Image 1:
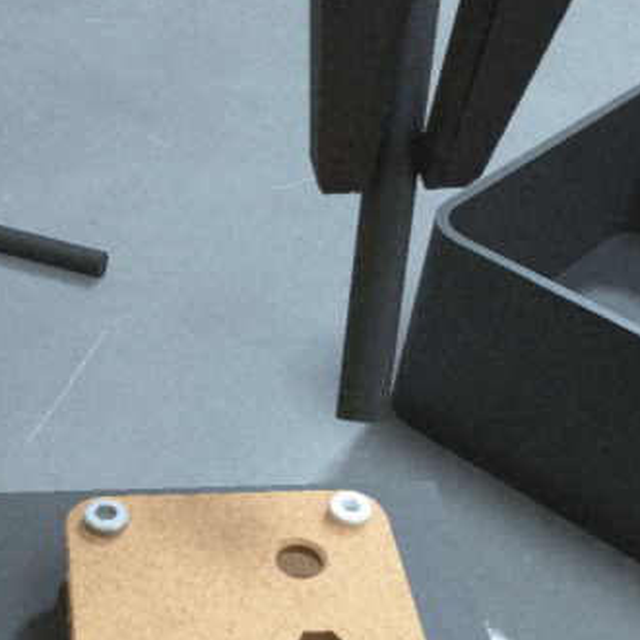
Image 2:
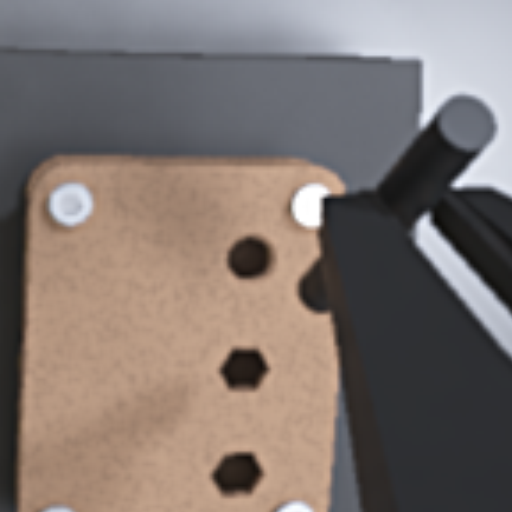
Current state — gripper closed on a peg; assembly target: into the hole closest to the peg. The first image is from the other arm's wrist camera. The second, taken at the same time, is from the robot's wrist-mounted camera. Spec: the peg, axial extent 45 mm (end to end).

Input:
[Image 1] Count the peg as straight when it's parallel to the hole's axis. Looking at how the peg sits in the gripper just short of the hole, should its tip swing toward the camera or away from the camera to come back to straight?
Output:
Its tip should swing 32° away from the camera.
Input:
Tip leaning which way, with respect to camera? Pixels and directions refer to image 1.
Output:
Toward the camera.
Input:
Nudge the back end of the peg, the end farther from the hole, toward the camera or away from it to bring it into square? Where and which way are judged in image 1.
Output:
Toward the camera
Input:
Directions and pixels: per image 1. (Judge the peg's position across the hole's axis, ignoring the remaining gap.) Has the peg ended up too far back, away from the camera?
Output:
Yes
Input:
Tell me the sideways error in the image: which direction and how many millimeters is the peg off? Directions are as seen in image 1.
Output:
Right, 4 mm
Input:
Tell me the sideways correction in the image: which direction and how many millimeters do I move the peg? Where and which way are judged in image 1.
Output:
Left, 4 mm
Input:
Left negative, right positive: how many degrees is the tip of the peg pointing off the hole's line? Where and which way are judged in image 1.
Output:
5°
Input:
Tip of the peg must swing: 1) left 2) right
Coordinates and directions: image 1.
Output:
1
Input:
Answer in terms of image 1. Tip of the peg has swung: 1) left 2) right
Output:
2
